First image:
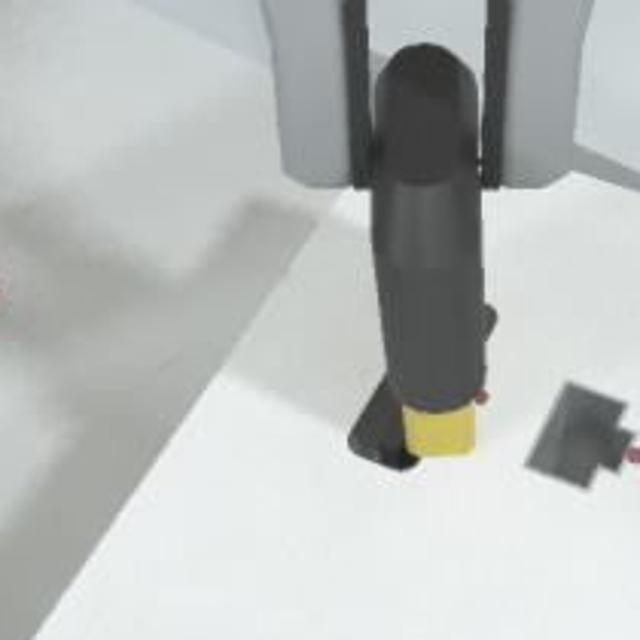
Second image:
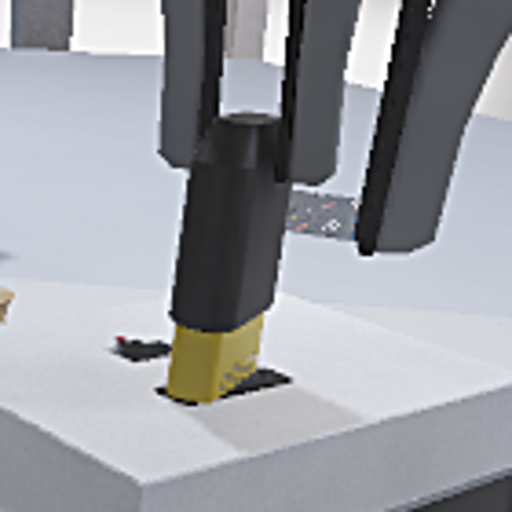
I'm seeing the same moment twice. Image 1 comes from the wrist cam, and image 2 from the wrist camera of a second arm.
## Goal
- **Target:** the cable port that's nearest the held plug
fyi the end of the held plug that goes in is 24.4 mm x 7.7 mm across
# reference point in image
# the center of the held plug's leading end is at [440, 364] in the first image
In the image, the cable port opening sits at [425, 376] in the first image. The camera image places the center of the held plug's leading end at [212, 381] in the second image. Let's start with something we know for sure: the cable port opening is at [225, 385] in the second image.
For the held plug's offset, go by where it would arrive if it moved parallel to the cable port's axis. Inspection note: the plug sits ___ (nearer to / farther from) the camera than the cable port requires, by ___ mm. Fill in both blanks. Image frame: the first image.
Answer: Farther from, 1.2 mm

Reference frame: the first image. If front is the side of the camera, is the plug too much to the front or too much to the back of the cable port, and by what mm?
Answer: Too much to the back, 1.2 mm.
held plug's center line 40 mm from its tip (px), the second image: [249, 130]
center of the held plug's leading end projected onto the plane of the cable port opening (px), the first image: [440, 367]
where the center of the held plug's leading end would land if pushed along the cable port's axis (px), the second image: [212, 385]
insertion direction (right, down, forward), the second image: [-0.08, 0.97, 0.23]
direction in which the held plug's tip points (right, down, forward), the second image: [-0.12, 0.97, 0.21]
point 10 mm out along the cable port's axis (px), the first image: [423, 323]
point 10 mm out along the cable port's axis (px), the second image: [232, 324]

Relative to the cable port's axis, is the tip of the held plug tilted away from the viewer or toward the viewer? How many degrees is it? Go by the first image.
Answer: away, 2 deg
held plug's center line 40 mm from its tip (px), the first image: [423, 126]
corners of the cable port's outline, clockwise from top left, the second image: [150, 389], [260, 366], [297, 380], [186, 406]

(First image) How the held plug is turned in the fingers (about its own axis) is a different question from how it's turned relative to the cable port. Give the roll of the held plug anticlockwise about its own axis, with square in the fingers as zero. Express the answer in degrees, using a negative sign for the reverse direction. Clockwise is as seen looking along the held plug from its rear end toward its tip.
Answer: 0

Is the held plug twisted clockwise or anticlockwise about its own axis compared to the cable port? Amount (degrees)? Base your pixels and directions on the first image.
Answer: anticlockwise, 25 deg
